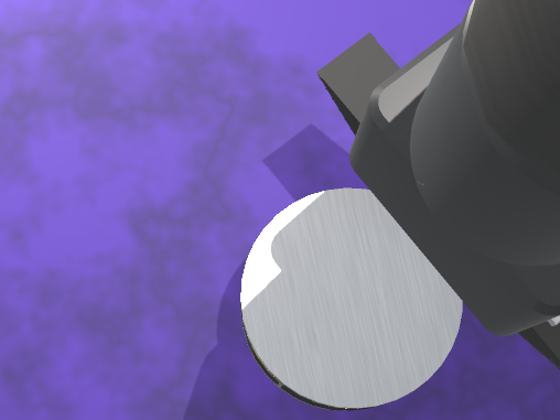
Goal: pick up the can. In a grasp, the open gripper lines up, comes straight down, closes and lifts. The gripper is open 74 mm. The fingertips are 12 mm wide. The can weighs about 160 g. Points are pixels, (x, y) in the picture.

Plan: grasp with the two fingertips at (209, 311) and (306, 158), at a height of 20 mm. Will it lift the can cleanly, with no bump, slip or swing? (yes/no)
no
